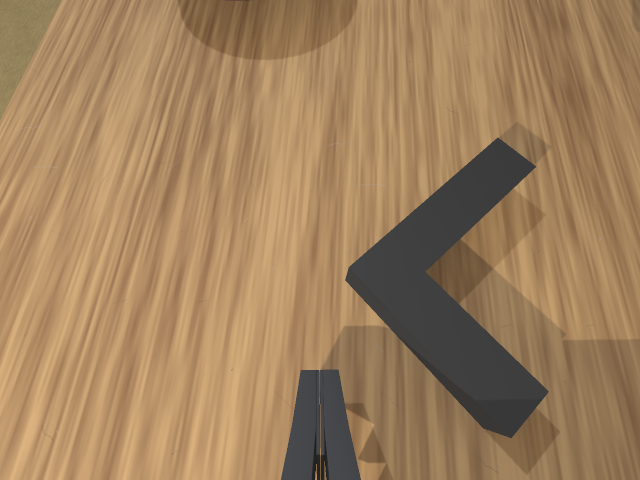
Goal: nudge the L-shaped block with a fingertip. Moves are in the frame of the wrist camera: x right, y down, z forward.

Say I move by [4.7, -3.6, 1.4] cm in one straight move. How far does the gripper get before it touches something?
About 3.0 cm
